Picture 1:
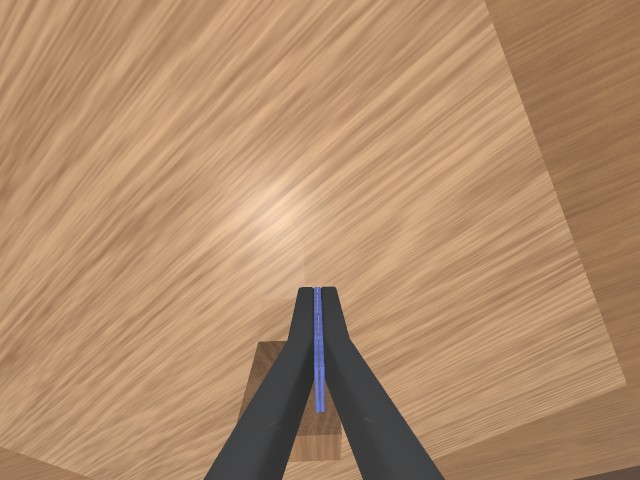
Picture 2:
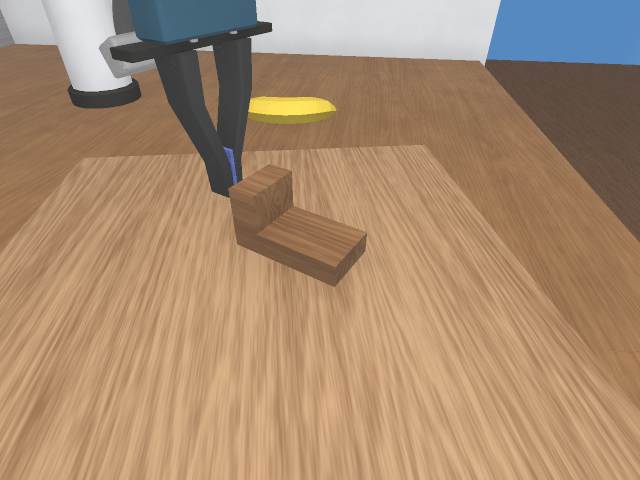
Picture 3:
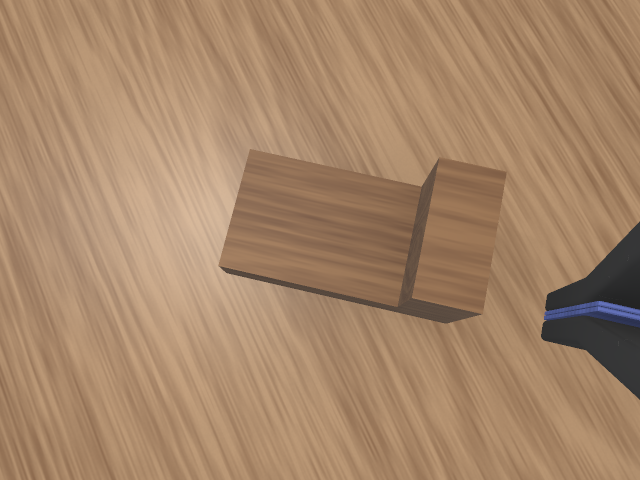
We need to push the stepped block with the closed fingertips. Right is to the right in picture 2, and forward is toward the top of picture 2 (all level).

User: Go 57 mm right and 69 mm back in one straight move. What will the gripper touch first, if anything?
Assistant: The stepped block
